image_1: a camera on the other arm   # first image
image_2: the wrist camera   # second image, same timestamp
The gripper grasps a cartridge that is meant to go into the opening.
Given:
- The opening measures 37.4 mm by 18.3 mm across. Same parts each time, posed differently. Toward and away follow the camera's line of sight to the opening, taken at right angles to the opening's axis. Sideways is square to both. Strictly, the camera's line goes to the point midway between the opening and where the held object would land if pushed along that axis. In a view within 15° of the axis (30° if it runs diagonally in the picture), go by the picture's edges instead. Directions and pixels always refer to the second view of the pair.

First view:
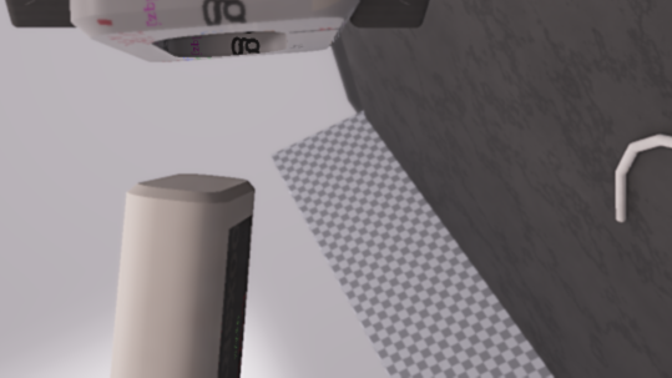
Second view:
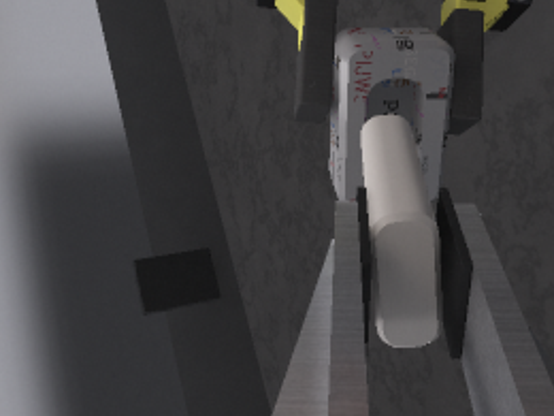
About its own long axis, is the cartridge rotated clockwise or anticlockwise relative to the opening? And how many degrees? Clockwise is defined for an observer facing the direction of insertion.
7° anticlockwise

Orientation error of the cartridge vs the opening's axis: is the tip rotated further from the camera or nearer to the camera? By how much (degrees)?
4° further

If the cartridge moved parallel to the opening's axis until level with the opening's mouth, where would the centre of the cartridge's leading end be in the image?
(375,143)

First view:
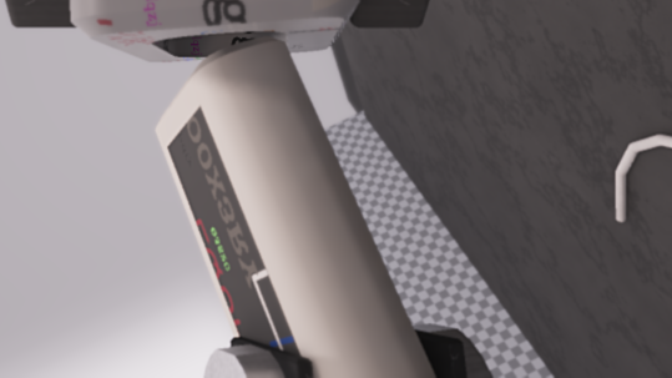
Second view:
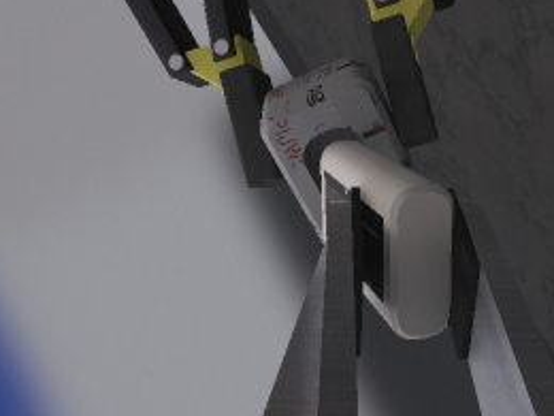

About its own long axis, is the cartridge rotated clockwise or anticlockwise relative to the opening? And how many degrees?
26° clockwise

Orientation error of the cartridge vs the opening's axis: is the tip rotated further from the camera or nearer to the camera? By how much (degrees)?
16° further

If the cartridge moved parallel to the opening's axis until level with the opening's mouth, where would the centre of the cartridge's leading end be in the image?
(343,187)
